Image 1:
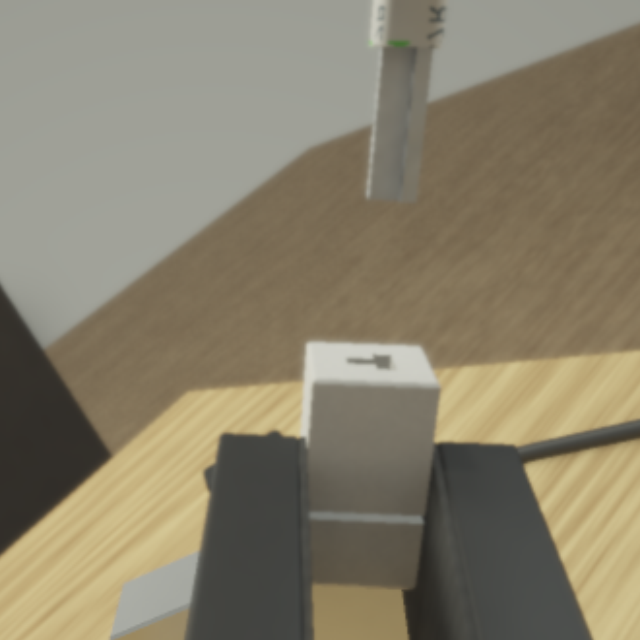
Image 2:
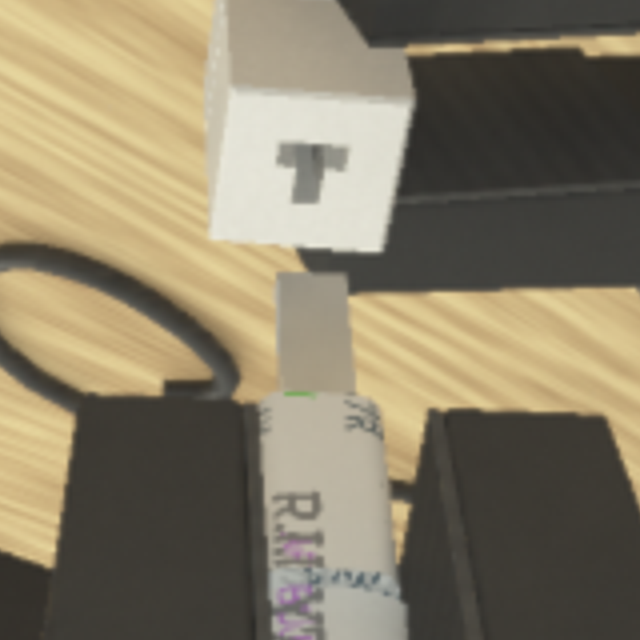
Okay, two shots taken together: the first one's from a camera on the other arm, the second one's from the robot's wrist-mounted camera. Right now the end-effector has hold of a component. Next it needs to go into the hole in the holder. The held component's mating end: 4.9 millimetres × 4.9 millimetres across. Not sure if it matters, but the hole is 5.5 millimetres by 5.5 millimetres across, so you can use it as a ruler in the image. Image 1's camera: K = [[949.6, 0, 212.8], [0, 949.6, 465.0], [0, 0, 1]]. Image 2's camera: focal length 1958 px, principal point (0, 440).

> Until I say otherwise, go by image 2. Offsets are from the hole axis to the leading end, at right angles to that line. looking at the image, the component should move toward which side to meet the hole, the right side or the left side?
the right side

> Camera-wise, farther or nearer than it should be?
Nearer
